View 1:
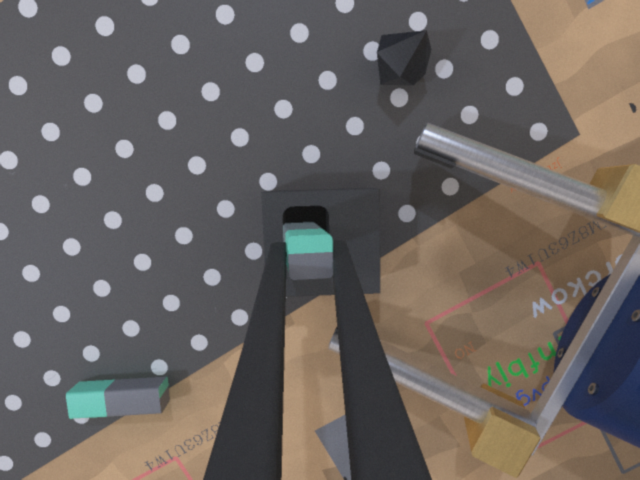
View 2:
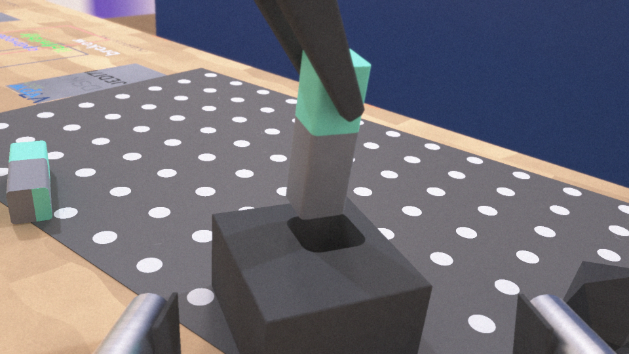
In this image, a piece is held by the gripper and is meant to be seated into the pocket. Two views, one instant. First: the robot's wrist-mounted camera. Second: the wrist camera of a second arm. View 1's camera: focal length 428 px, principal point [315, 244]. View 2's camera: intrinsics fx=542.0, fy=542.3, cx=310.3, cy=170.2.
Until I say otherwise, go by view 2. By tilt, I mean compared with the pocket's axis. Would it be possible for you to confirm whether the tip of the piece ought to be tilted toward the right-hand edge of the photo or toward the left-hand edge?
It ought to be tilted toward the right-hand edge.

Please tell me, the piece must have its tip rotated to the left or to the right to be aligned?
To the right.

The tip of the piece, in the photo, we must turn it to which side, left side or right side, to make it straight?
right

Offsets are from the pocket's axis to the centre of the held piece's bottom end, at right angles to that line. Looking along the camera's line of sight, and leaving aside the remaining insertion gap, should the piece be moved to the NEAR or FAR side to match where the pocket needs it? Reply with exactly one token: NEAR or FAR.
NEAR

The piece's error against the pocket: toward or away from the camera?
Away

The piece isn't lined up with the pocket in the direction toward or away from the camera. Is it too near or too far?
Too far

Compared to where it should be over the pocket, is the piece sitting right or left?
left

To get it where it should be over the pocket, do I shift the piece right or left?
right

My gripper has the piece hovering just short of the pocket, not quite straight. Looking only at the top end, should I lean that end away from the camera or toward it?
Away from the camera.

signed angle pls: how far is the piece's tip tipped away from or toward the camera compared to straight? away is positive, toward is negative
+4°

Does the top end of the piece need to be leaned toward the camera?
No
